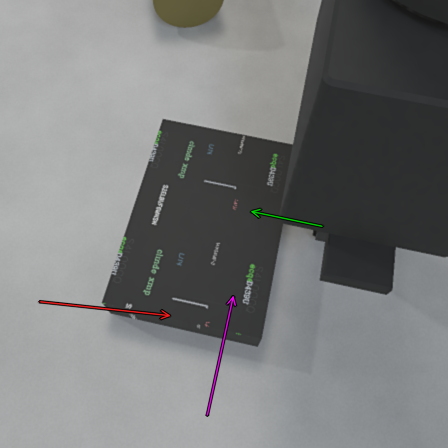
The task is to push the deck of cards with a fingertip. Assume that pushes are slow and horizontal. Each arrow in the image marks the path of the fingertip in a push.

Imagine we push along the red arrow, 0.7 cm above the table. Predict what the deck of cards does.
It slides, and turns counterclockwise by about 25° (seen from above).
